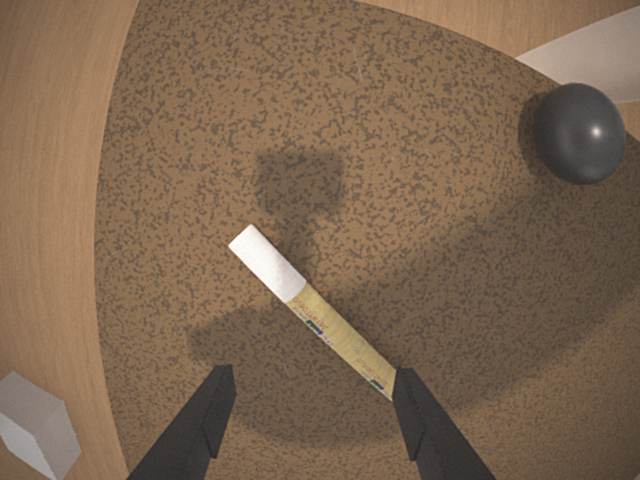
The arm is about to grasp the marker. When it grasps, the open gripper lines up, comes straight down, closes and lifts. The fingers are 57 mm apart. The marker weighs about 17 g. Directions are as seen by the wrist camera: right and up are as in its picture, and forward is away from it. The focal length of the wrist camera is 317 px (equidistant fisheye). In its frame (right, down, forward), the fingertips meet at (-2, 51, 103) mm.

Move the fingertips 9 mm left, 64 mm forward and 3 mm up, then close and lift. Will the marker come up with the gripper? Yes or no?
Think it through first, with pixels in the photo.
Open fingertips: (247, 325) and (351, 328)
Their height above the table: 7 mm
Way in: a finger hits the marker at (353, 346).
Answer: No

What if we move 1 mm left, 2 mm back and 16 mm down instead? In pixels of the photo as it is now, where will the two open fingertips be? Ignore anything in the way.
(233, 419) and (388, 421)

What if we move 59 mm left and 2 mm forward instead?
(107, 359) and (232, 378)

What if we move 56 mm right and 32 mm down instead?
(385, 450) and (508, 430)

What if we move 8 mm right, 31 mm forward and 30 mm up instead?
(267, 286) and (398, 287)
